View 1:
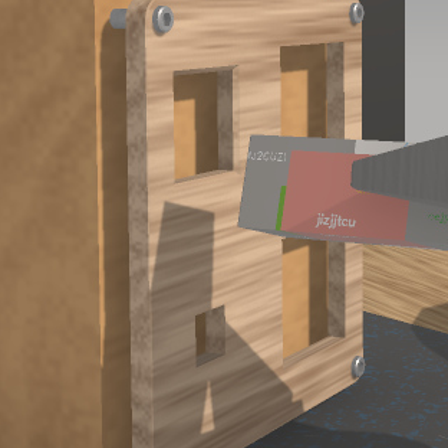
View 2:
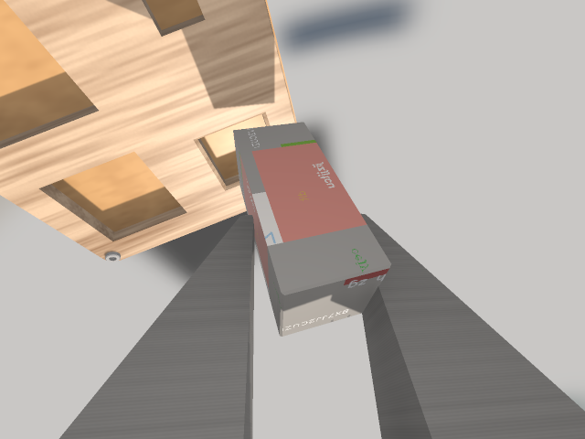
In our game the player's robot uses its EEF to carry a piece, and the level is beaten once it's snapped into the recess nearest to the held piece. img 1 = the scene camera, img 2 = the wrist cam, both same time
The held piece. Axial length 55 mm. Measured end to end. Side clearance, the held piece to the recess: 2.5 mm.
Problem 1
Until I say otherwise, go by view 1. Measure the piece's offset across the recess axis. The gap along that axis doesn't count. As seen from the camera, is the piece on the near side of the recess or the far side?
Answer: near
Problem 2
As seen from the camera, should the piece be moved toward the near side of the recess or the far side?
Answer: far
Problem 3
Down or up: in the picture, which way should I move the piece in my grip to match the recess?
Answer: up
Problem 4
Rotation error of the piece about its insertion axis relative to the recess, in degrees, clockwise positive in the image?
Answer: +16.2
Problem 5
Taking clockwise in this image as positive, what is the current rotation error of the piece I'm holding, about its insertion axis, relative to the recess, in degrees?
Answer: +16.2°
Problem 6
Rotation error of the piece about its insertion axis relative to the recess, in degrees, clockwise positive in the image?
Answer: +16.2
